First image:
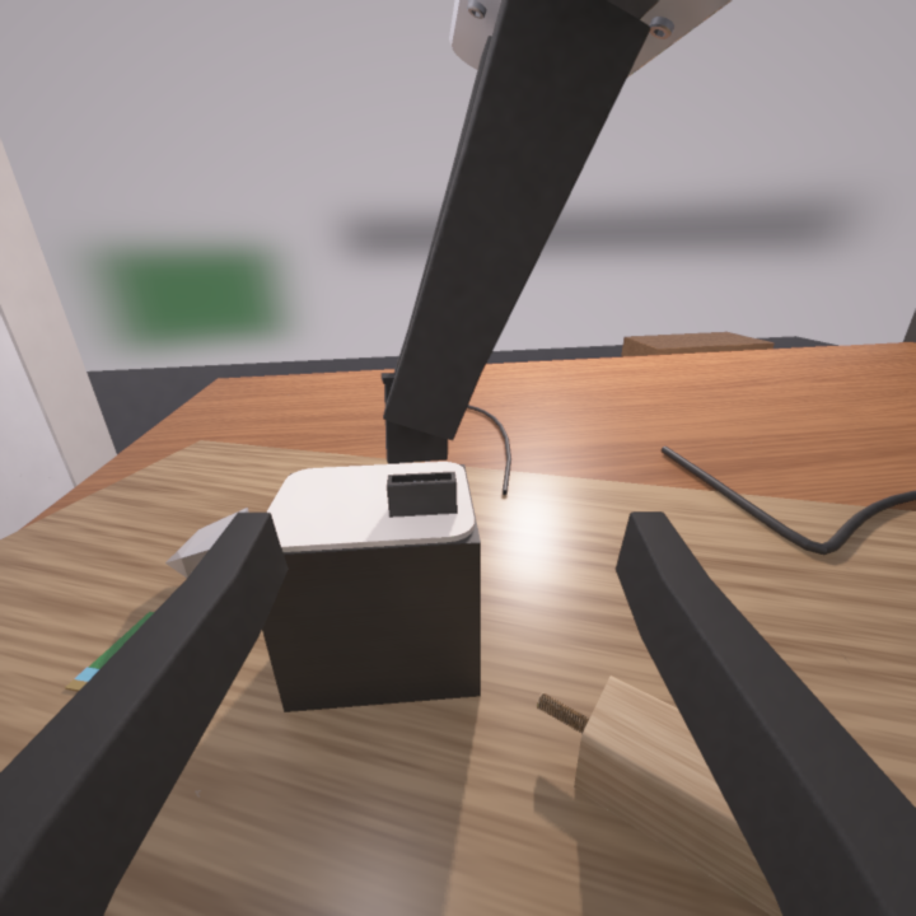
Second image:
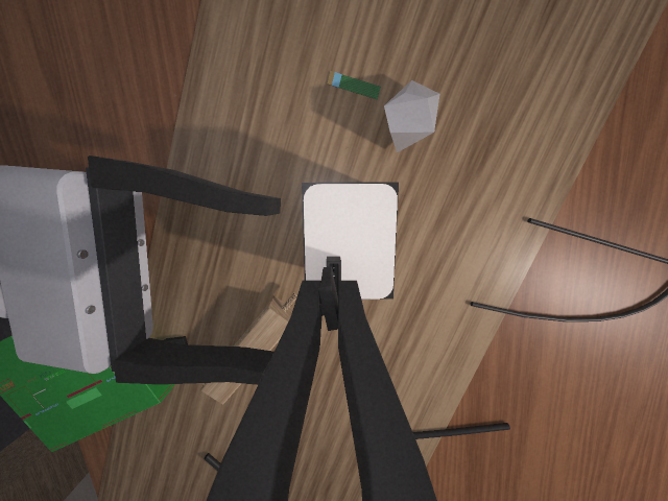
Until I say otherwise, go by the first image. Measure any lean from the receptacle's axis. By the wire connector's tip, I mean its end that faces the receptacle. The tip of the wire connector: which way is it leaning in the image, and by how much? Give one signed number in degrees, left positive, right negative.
4°

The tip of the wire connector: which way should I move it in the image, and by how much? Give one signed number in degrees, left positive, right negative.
-4°

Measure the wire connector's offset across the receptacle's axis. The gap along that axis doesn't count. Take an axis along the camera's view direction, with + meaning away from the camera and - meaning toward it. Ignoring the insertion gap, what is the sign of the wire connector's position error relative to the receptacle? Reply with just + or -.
-

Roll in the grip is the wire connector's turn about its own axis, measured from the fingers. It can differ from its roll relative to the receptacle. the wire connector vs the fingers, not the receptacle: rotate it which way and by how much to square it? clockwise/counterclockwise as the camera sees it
clockwise, 10°

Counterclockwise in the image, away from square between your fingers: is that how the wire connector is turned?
Yes

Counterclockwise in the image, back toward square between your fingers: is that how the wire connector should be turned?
No

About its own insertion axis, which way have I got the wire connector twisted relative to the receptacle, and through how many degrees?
Counterclockwise, through 10 degrees.

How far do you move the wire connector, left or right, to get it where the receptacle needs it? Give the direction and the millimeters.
1 mm right
